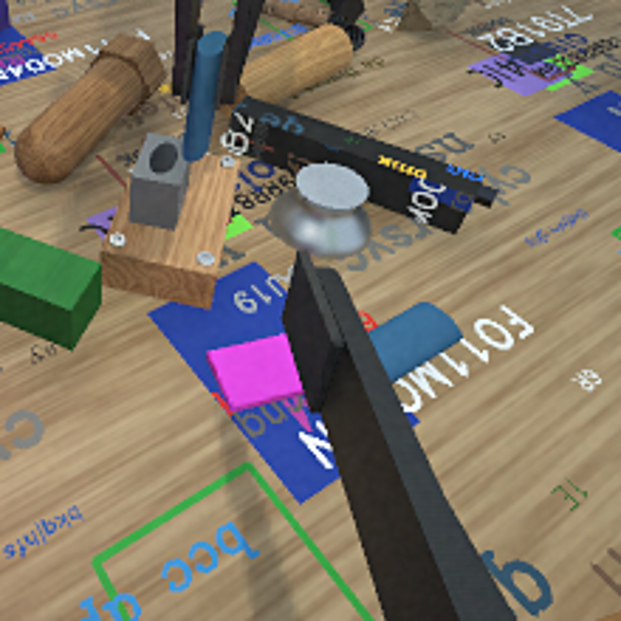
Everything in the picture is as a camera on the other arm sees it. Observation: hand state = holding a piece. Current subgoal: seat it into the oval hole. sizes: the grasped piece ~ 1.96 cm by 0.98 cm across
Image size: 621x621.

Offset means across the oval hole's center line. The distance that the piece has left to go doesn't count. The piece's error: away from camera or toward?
Away from the camera.
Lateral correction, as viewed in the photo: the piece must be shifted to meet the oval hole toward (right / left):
Left
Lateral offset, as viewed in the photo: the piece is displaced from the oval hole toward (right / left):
Right
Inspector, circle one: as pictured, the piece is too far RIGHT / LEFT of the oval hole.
Right
